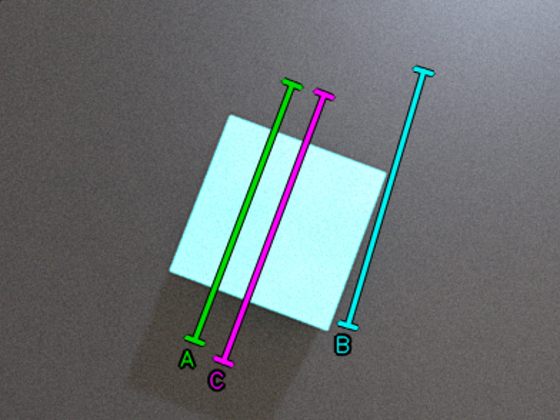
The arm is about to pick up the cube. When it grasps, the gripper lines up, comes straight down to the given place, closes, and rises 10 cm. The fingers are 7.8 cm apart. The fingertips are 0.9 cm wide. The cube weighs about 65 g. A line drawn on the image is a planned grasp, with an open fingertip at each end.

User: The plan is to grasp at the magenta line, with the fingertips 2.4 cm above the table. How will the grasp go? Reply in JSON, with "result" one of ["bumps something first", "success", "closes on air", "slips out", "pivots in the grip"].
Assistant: {"result": "success"}
